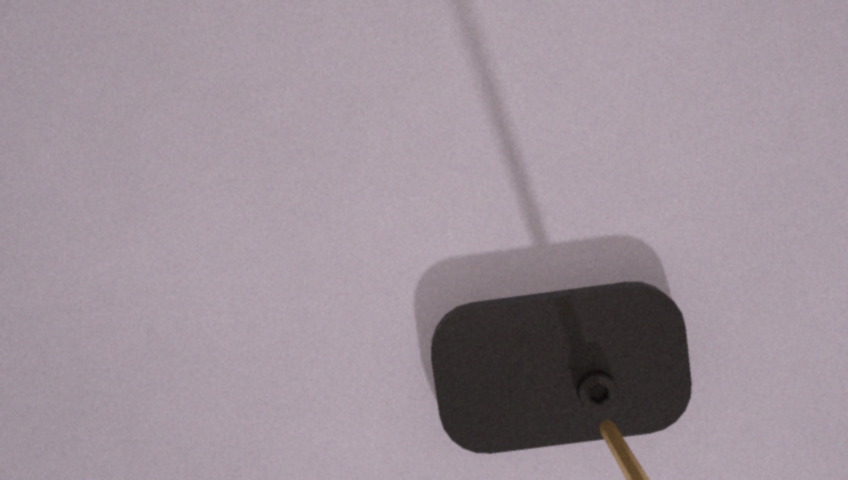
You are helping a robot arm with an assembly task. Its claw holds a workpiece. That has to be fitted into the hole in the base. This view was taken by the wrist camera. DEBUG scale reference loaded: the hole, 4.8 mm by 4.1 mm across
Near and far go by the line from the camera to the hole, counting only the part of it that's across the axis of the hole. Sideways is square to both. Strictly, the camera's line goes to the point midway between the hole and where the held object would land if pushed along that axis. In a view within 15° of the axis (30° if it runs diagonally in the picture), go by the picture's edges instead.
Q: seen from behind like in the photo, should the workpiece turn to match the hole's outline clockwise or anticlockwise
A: anticlockwise
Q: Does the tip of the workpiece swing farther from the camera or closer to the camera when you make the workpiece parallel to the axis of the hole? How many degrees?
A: closer, 6°
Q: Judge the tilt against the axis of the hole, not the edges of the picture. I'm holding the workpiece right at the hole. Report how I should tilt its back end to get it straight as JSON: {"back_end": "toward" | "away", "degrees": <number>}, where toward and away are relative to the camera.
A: {"back_end": "away", "degrees": 6}
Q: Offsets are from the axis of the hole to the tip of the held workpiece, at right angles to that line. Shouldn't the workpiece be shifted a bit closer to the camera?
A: Yes
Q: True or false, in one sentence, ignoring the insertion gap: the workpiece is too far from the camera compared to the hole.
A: True, it is too far from the camera.
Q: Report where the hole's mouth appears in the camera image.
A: (599, 394)
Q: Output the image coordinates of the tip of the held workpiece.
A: (606, 427)
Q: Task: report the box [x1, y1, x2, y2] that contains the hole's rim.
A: [590, 385, 608, 403]
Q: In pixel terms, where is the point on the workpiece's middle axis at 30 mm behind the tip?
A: (628, 463)
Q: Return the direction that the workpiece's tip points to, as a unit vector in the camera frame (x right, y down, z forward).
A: [0.06, -0.03, 1.00]
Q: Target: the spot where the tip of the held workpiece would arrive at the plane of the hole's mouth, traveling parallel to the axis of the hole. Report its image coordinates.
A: (604, 422)
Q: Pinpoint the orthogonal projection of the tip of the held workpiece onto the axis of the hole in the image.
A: (602, 399)
